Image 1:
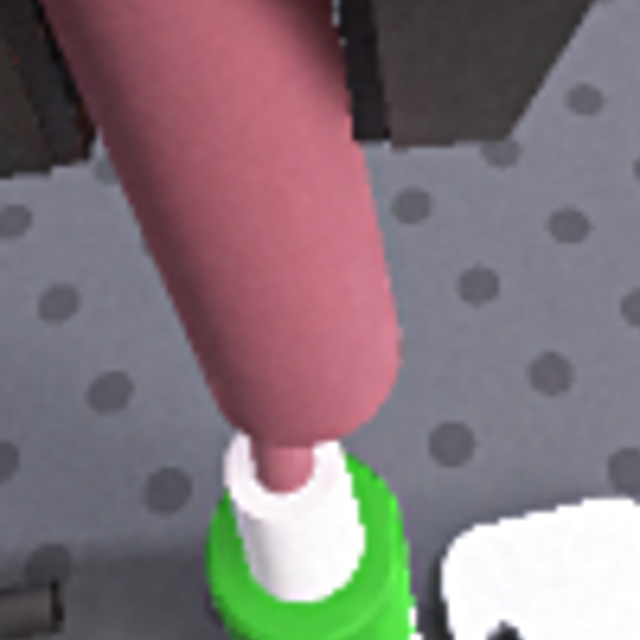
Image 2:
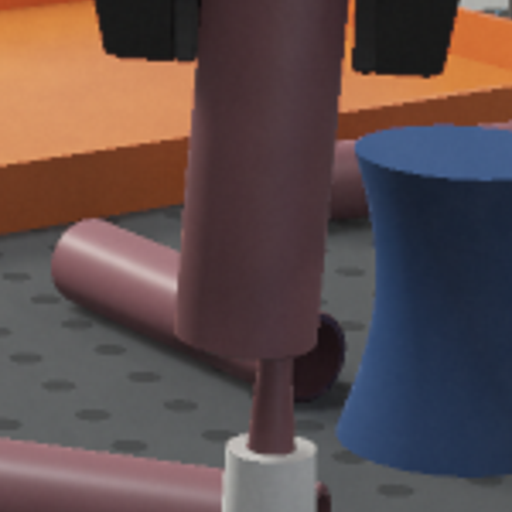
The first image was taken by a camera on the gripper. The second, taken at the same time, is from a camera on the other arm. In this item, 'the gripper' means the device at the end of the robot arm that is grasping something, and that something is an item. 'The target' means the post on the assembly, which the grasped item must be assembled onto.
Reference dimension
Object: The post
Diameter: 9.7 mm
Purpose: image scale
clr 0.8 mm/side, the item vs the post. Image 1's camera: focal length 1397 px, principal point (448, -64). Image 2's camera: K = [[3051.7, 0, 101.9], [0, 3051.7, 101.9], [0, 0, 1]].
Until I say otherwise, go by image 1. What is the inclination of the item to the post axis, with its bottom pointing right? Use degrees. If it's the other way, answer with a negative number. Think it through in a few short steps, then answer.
Bottom at (304, 355)
30 mm back along its center line: (225, 102)
If it were straight, that would be at (251, 97)
The difference has a component of 26.4 px left
At about 18.34 px/mm, that's 26.4 / 18.34 = 1.4 mm
Its upper end leans asin(1.4 / 30) = 3° that way, so its bottom points right
So: 3
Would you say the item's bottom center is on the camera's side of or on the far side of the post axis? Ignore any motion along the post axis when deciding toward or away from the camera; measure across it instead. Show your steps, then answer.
Image 1: bottom at (304, 355), post at (267, 402)
Image 2: bottom at (244, 338), post at (275, 346)
Let g be the gap along the axis, d the offset away from image 1's camera, and s the offset to the right in image 1
s ≈ 3.2 mm
In image 1 it looks 2.2 mm out along the axis: 0.45 g + 0.89 d - 0.03 s = 2.2
In image 2 it looks 0.7 mm out along the axis: 0.95 g - 0.3 d - 0.04 s = 0.7
Solving: g = 1.5 mm, d = 1.8 mm
So: Far side
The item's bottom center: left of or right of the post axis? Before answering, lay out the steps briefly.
Bottom at (304, 355), post at (267, 402)
Gap along the axis ≈ 1.4 mm
Pushed straight on, it lands at (306, 365)
Its miss has a component of 46.1 px right
Scale that way ≈ 14.35 px/mm
Offset = 46.1 / 14.35 = 3.2 mm
So: Right
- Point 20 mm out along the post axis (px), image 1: (228, 250)
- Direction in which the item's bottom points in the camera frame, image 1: [0.07, 0.68, 0.73]
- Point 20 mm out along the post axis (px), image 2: (283, 146)
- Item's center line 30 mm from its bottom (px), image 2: (272, 33)
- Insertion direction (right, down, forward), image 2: [-0.03, 0.97, 0.23]
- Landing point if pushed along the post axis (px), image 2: (244, 352)
